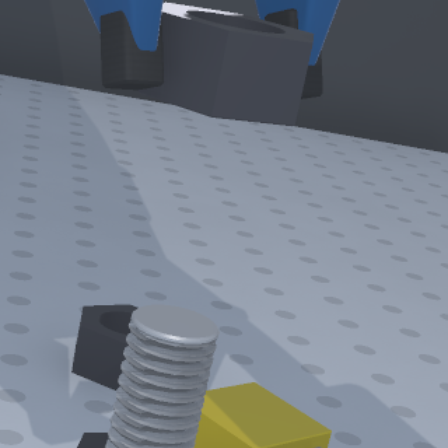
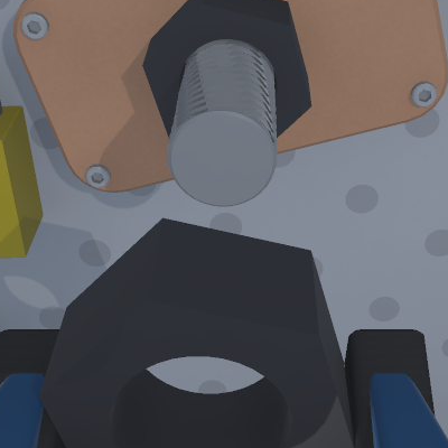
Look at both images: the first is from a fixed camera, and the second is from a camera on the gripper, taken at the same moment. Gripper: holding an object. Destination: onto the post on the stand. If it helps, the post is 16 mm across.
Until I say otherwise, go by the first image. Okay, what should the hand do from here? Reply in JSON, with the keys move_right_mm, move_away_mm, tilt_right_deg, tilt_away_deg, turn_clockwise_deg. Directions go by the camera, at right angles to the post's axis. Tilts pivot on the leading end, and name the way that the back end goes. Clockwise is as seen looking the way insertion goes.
{"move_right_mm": 0.2, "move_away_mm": -0.2, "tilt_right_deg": 0, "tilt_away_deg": 0, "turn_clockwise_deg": 0}
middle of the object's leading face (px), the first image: [219, 102]
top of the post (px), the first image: [175, 320]
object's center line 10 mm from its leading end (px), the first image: [231, 43]
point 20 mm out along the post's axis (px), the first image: [198, 211]
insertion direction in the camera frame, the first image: [-0.20, 0.95, 0.23]
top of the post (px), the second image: [222, 161]
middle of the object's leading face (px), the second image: [208, 333]
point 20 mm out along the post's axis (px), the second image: [216, 235]
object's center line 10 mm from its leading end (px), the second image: [203, 399]
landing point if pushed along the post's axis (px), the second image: [222, 163]
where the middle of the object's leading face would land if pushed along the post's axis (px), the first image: [174, 320]
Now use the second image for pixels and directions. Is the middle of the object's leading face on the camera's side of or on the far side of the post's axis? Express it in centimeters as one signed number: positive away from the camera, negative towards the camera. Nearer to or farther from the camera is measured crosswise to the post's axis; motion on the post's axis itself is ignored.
0.03
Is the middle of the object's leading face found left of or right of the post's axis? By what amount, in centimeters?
0.00 cm
